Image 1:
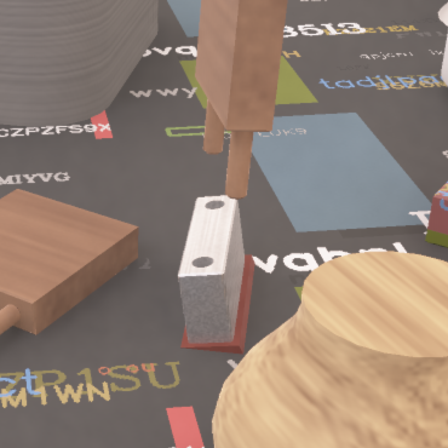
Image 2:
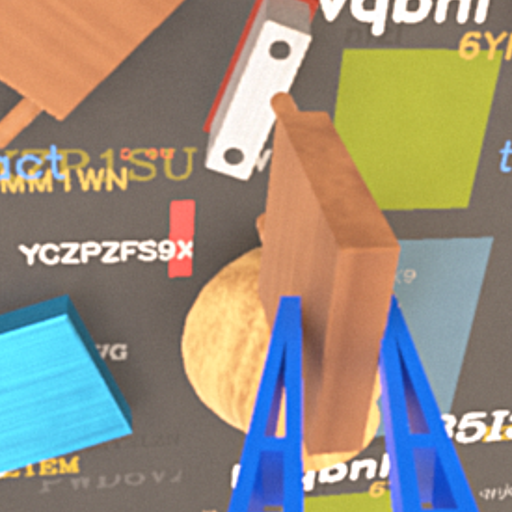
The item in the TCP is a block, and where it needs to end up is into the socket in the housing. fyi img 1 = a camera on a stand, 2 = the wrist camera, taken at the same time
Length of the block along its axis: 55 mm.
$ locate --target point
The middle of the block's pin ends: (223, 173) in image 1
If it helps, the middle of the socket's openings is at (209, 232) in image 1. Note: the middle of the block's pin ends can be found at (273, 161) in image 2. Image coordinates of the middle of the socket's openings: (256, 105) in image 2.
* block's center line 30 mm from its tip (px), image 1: (238, 24)
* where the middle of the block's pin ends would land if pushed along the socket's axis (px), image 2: (274, 123)
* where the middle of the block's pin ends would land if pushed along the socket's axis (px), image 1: (231, 236)
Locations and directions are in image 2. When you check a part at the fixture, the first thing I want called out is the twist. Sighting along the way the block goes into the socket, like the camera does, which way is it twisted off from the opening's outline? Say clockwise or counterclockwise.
counterclockwise
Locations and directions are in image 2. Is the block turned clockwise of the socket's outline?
No.
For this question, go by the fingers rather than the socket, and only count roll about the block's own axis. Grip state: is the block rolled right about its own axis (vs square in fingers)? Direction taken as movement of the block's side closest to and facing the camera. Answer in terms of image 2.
yes
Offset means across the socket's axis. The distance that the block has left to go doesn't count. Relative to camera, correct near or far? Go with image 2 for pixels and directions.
Near
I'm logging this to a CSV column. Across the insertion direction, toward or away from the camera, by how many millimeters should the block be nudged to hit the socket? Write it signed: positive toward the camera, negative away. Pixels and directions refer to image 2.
4.0
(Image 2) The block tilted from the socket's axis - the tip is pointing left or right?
left
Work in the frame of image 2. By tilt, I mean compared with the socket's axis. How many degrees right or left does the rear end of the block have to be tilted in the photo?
13° left.
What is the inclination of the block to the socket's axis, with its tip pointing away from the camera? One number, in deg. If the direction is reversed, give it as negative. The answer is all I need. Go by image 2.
+2
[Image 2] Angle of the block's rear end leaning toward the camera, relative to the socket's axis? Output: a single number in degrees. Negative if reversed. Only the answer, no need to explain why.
+2
